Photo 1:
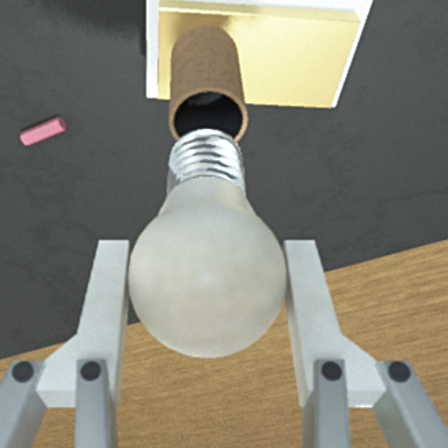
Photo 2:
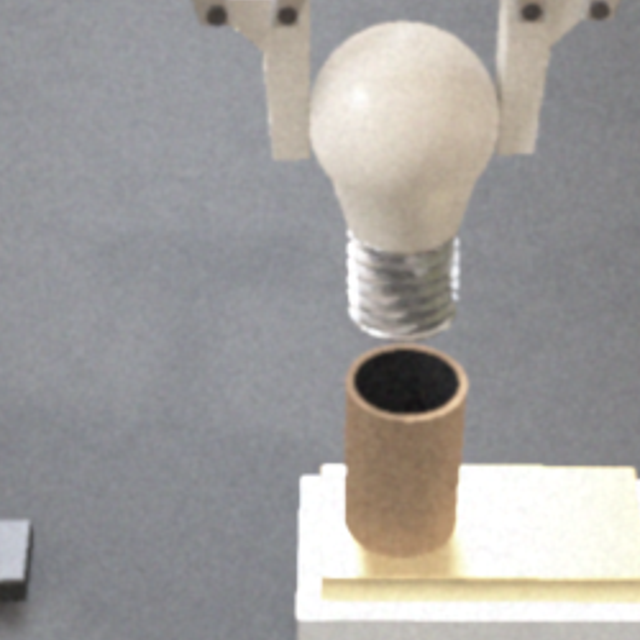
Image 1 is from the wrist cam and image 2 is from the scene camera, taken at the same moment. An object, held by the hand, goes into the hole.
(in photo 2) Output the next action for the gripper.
Swing the object's tail end 2.0 degrees to the right and 3.3 degrees toward the viewer, pivoting on its leading end. Shift the object 1 mm to the right. Then guide it straight in.
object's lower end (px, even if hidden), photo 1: (206, 158)
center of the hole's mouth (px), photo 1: (208, 122)
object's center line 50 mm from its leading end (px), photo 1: (206, 266)
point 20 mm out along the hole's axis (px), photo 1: (210, 156)
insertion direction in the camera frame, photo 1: [-0.01, -0.77, 0.64]
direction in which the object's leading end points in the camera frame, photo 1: [0.02, -0.73, 0.68]
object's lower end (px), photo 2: (403, 314)
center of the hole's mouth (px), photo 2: (406, 381)
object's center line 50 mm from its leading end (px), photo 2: (403, 132)
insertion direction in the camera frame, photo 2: [-0.06, 0.81, 0.59]
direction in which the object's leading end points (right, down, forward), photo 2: [-0.03, 0.84, 0.54]
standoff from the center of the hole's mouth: 21 mm
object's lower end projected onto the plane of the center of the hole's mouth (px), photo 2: (400, 381)
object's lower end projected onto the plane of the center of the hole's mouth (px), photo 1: (204, 122)
